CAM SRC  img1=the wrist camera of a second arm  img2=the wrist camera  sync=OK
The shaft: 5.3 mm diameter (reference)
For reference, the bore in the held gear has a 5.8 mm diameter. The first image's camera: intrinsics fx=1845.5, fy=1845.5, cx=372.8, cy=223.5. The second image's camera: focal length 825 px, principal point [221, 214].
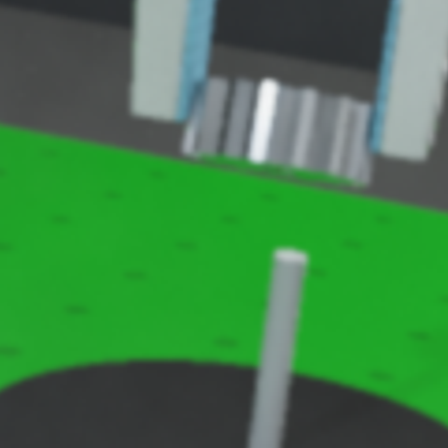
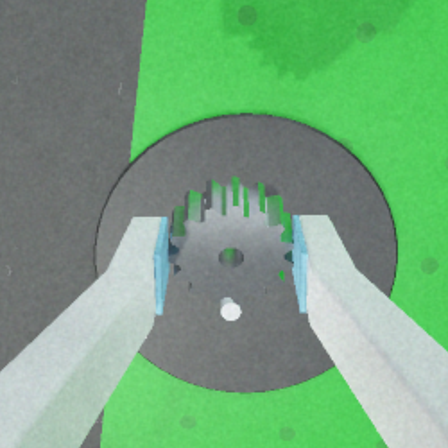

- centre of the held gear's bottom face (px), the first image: [276, 169]
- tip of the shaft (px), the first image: [290, 255]
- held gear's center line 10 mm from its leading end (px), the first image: [287, 105]
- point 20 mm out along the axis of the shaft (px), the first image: [305, 143]
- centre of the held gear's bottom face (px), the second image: [230, 227]
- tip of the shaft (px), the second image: [231, 311]
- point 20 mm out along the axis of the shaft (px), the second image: [231, 348]
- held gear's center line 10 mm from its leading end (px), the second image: [231, 254]
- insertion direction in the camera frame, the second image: [0.01, -0.35, 0.94]
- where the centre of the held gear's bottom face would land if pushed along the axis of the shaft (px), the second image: [230, 196]
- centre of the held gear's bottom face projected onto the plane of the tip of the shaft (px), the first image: [257, 306]
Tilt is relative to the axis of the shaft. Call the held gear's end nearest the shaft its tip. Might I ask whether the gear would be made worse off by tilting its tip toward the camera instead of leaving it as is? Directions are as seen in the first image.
Yes
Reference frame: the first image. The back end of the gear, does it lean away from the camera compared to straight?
Yes
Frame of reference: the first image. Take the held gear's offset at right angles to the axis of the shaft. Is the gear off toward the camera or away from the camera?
toward the camera
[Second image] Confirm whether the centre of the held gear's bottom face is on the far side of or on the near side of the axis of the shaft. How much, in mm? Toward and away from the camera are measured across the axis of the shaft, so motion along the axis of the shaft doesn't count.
33 mm to the near side
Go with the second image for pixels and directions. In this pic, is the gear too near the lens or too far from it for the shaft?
Too near
